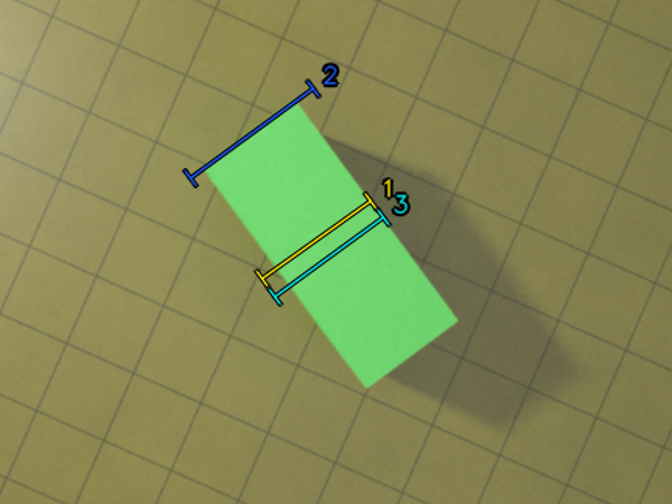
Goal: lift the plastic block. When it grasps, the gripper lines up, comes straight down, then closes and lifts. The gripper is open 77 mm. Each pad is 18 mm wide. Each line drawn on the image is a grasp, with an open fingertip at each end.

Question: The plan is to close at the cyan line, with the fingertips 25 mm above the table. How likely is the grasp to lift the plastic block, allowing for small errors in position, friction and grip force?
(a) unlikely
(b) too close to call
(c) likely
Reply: c
